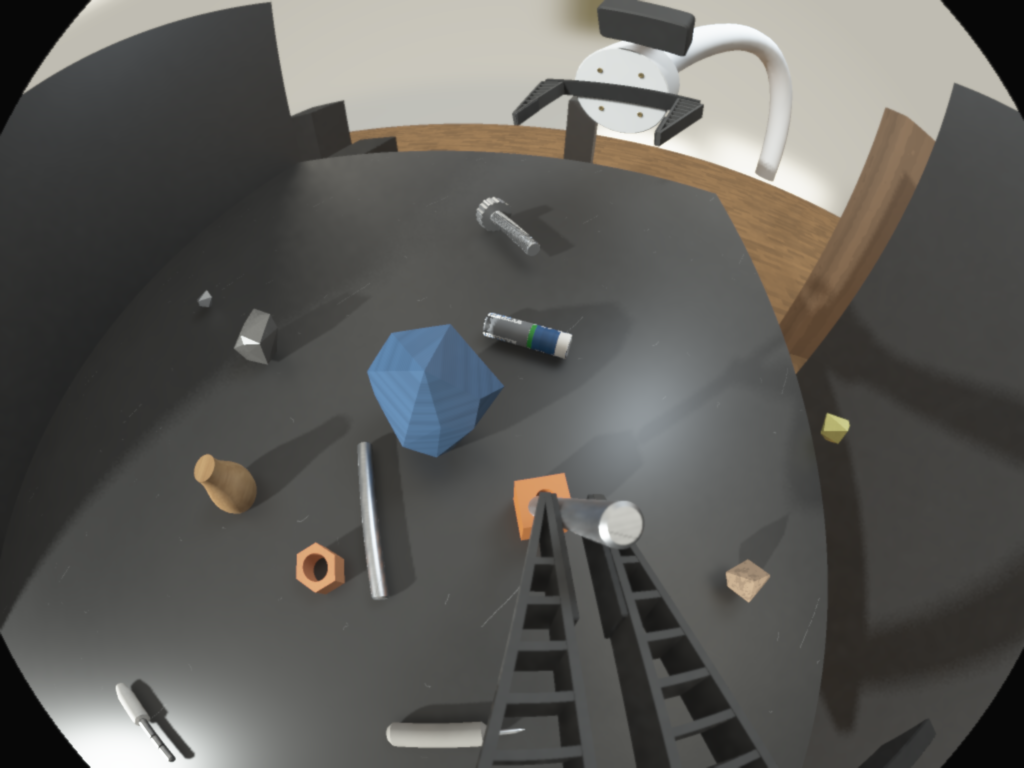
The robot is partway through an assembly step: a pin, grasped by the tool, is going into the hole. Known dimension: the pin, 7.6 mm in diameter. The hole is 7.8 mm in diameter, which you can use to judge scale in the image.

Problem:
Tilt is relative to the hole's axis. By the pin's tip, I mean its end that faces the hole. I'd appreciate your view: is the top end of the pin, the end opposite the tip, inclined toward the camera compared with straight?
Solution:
Yes
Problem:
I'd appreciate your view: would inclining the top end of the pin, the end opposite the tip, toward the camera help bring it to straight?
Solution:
No
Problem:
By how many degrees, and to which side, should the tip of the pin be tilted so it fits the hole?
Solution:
10.8° to the right
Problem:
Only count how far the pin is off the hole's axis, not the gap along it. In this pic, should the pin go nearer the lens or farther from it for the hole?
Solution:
Farther
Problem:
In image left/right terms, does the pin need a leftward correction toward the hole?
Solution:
No
